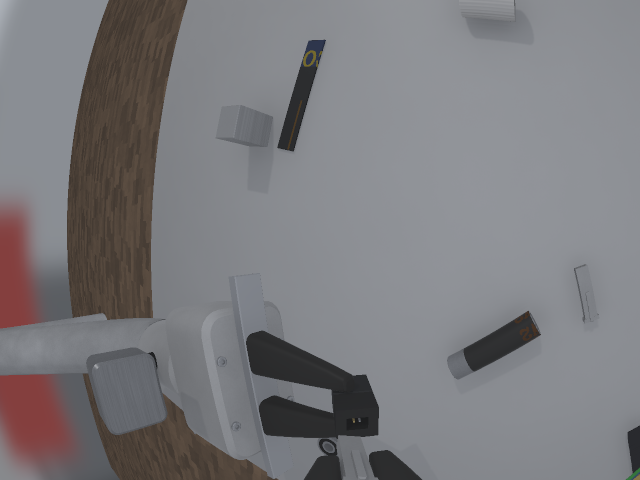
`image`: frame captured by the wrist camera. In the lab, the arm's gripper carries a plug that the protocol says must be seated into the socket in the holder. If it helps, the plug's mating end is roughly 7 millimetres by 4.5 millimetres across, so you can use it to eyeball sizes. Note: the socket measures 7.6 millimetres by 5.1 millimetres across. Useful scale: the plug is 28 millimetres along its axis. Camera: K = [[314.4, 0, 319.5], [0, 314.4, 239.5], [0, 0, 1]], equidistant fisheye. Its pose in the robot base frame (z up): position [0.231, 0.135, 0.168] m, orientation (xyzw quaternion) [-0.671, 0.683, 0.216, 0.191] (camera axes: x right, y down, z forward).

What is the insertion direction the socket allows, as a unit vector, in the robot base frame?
[-0.03, 0.57, -0.82]

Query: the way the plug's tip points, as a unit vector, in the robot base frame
[-0.21, 0.56, -0.80]

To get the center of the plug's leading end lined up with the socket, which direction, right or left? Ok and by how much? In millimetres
right, 4 mm

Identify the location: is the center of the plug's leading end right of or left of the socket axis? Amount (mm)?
left, 4 mm

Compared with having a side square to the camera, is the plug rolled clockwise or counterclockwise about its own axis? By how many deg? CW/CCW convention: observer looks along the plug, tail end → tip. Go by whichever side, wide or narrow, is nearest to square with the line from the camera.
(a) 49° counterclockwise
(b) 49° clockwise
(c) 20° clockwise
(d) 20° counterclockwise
c

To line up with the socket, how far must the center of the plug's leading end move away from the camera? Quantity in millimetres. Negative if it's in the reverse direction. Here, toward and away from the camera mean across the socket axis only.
1

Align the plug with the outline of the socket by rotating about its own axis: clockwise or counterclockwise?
counterclockwise

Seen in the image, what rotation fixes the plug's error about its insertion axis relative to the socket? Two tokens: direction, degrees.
anticlockwise 10

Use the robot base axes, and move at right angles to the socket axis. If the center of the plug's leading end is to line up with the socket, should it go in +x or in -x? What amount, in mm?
0 mm

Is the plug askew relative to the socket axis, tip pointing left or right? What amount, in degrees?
left, 2°

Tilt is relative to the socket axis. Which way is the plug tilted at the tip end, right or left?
Left

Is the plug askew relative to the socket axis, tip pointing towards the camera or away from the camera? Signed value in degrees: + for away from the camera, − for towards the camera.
10

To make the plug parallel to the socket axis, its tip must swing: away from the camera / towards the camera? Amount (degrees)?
towards, 10°

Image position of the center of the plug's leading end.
(348, 441)

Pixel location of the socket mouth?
(357, 423)

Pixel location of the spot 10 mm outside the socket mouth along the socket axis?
(361, 440)

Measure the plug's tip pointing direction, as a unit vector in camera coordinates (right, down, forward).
[-0.02, 0.18, 0.98]

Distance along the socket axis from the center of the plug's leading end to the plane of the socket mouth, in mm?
11 mm

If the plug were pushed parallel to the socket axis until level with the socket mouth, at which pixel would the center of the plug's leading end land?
(345, 424)
